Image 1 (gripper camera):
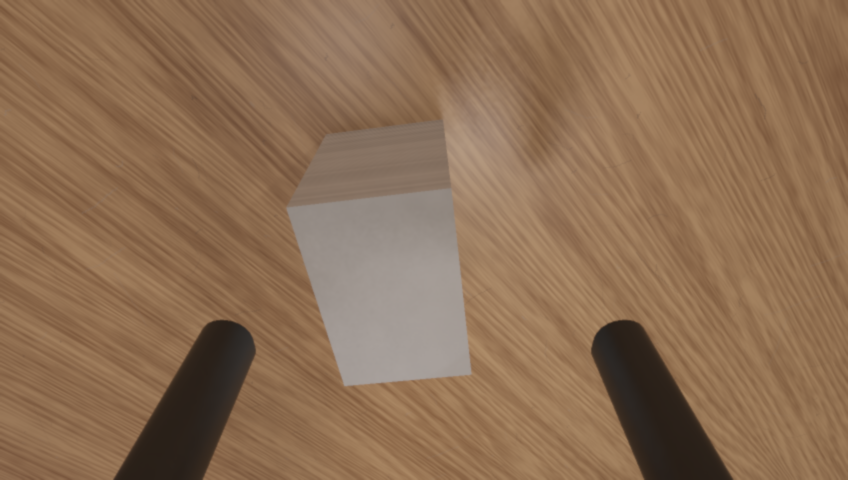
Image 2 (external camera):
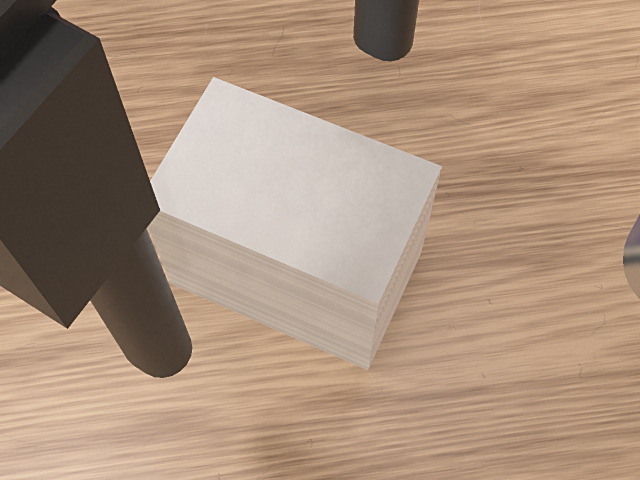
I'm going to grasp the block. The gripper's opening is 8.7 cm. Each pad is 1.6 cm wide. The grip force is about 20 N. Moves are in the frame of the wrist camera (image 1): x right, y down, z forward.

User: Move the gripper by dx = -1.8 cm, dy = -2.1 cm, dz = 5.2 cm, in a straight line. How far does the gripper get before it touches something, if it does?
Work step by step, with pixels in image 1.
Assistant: Path of the gripper's tip: [423, 339] to [376, 251]
Height above the table: 7.8 cm to 2.3 cm
Nothing is in the way.
Answer: All the way

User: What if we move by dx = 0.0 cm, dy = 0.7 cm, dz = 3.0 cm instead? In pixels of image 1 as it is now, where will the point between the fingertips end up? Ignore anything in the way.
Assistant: [423, 340]

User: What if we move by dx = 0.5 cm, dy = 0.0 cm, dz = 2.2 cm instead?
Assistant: [440, 323]

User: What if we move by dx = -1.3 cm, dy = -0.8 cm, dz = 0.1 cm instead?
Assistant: [373, 306]
